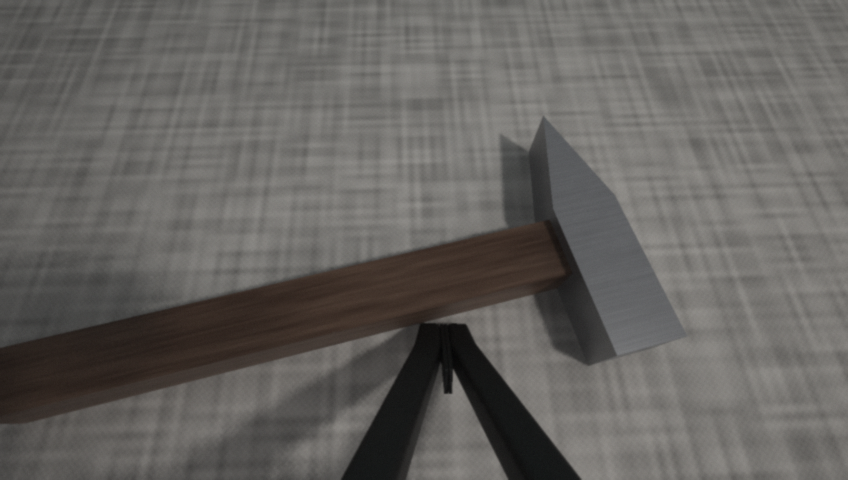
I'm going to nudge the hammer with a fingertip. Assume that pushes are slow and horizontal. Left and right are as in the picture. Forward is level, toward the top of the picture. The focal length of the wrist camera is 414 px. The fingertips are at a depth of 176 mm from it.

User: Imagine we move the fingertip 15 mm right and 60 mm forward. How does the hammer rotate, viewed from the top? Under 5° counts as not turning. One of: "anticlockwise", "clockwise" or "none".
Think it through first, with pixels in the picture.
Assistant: The push goes from [443, 333] to [472, 209].
In the picture, it goes mostly up.
The center of mass is at [554, 260]. Projected to the push's height, it's at [549, 267].
The push's line passes left of the center of mass.
Pushing up, left of the center of mass, turns it clockwise.
Answer: clockwise

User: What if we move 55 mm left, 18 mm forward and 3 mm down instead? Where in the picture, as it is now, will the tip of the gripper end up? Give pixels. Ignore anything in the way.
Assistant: [320, 293]
